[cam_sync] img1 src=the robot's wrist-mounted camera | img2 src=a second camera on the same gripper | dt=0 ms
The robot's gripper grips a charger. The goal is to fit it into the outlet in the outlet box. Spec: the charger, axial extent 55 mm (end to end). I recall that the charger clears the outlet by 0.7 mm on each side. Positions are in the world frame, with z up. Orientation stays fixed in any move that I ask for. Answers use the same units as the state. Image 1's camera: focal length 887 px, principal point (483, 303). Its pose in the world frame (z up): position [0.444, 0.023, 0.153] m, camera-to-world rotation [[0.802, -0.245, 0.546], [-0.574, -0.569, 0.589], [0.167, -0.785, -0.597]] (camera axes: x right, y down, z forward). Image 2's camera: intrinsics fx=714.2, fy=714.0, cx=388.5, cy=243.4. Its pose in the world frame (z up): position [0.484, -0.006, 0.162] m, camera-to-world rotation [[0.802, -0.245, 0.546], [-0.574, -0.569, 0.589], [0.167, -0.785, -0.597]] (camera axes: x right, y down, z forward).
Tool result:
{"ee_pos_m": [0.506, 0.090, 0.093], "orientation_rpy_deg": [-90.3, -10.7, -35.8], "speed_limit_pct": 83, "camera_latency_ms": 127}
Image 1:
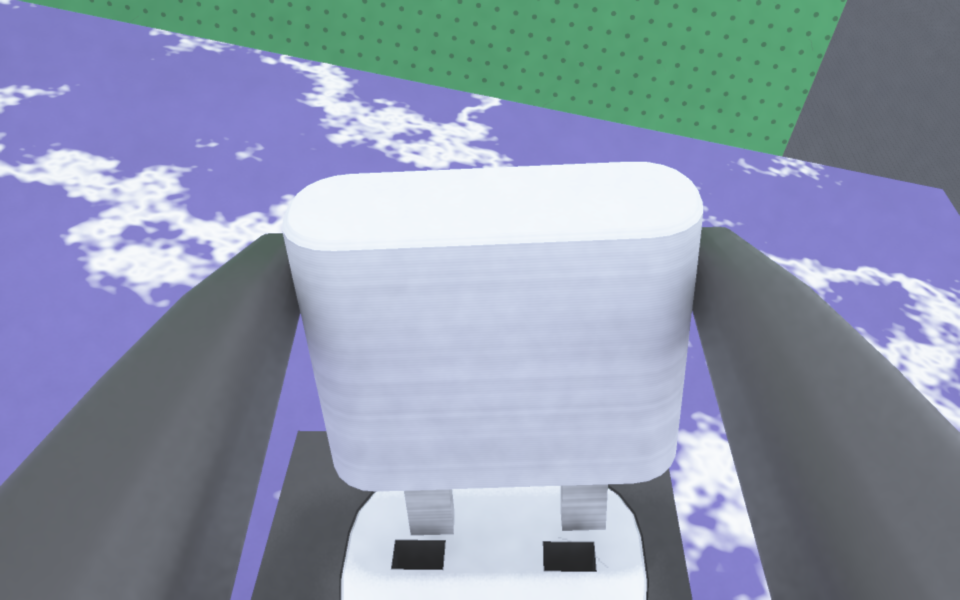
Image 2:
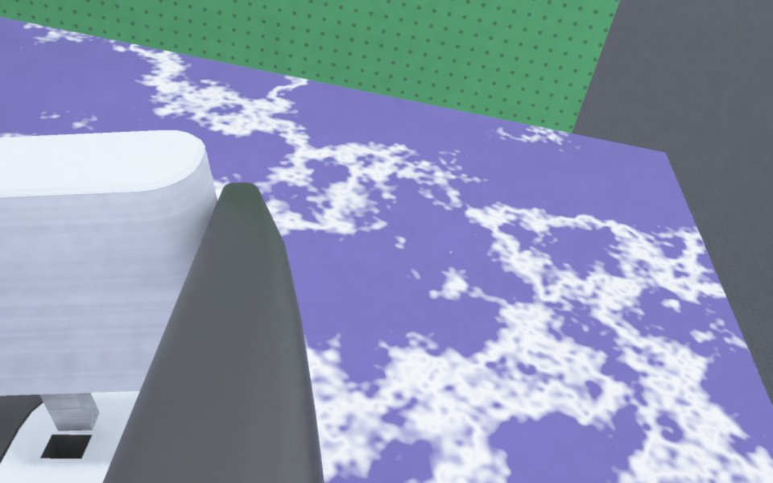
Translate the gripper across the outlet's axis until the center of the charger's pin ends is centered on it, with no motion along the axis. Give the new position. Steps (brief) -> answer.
Now at [0.506, 0.090, 0.093]
Move by [-0.004, -0.002, 0.000]
x: 0.506 - 0.004 = 0.502
y: 0.090 - 0.002 = 0.088
z: 0.093 + 0.000 = 0.093
Answer: [0.502, 0.088, 0.093]
